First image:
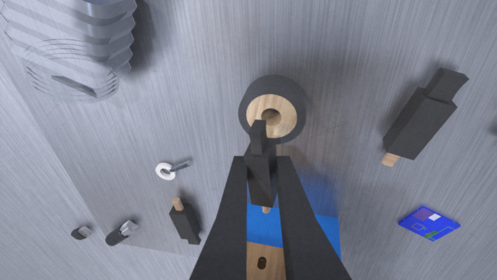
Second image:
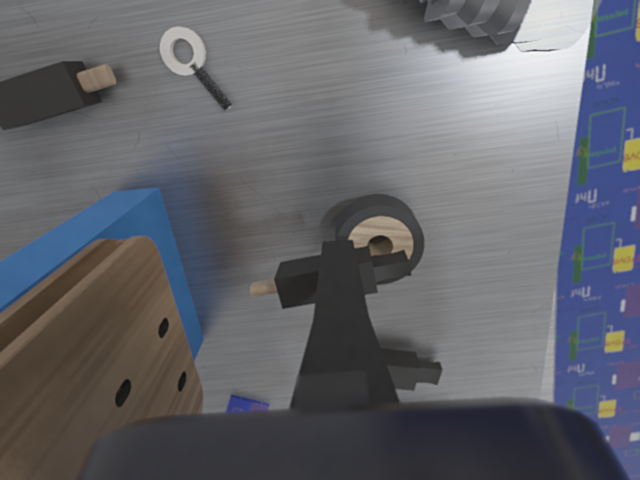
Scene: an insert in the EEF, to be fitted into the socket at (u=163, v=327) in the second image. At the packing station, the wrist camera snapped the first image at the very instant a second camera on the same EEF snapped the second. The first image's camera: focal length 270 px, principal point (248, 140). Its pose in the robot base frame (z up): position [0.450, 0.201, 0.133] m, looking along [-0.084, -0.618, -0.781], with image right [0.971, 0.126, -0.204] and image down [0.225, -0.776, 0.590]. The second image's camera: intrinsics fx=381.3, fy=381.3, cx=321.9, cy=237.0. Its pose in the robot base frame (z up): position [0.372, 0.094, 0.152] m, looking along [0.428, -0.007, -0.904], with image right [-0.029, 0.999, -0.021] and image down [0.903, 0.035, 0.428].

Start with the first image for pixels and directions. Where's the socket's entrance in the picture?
(261, 262)
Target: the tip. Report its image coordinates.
(266, 208)
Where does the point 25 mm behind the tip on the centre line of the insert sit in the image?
(263, 179)
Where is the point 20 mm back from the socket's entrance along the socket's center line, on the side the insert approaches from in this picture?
(262, 244)
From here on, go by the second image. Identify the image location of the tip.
(252, 289)
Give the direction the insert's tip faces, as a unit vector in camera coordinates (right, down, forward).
[-0.98, 0.19, 0.11]
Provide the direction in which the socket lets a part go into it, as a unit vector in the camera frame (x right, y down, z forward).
[-0.99, 0.08, 0.06]
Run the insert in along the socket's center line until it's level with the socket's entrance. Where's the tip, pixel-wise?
(182, 295)
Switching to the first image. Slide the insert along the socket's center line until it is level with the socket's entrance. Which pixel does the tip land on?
(265, 236)
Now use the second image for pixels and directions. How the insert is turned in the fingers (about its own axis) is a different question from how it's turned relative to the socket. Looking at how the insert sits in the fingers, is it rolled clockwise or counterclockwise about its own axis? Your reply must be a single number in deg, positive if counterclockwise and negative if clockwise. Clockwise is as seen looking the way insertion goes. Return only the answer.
-18
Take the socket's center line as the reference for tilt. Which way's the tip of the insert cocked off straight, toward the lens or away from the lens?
Away
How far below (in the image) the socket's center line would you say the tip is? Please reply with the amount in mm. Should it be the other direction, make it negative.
-11.7
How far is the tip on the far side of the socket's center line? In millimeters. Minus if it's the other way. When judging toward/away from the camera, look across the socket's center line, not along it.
15.3
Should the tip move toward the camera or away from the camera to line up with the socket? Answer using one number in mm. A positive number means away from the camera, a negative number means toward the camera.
-15.3
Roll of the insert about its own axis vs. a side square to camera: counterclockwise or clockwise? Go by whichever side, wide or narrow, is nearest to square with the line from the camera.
counterclockwise
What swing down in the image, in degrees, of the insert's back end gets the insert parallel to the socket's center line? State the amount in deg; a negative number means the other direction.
5
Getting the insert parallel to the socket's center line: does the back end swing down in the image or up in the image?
down
